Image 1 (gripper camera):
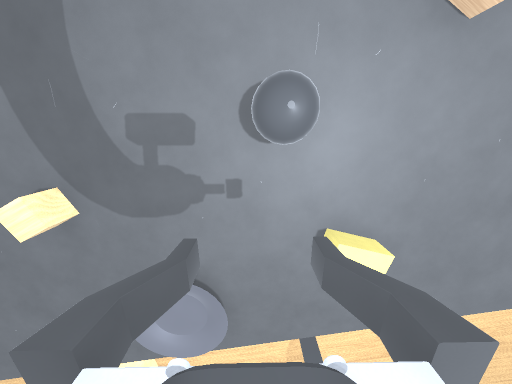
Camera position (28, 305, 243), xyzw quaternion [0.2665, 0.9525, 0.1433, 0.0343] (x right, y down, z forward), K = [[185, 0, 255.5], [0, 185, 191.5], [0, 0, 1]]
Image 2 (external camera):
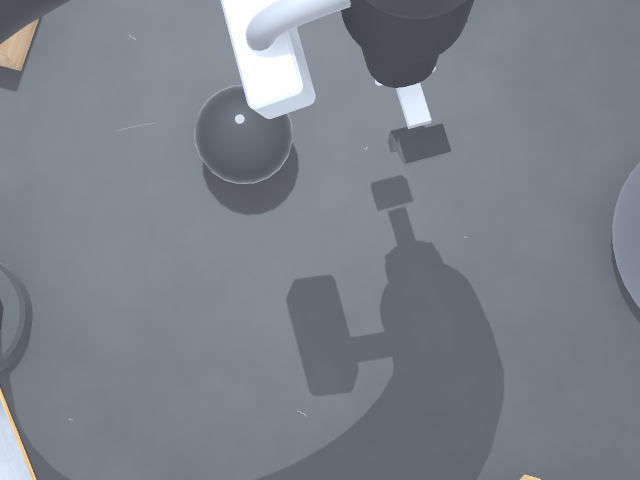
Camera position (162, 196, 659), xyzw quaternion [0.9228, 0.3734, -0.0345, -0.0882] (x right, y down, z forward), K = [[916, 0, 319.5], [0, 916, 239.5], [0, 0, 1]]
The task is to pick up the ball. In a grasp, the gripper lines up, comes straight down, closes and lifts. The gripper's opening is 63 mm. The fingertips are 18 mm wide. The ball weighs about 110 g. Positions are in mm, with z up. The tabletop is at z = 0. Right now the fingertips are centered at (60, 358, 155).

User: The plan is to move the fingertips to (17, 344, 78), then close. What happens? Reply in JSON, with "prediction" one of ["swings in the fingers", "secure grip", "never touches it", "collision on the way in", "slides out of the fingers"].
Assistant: {"prediction": "never touches it"}
